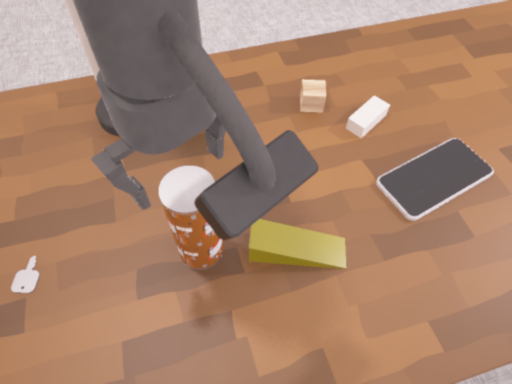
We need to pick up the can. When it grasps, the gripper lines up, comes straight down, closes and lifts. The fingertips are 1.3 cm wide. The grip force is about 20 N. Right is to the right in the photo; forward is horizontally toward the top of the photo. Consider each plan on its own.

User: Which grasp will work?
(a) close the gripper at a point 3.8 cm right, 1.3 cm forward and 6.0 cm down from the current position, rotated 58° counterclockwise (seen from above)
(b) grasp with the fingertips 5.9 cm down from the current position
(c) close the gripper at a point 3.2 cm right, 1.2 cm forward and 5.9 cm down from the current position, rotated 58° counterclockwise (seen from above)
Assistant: (b)

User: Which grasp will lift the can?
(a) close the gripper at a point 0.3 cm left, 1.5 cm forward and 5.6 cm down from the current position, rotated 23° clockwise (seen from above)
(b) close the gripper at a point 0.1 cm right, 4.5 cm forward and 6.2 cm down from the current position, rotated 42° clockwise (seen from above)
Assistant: (a)

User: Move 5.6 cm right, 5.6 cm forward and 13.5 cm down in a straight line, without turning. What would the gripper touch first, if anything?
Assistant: The can
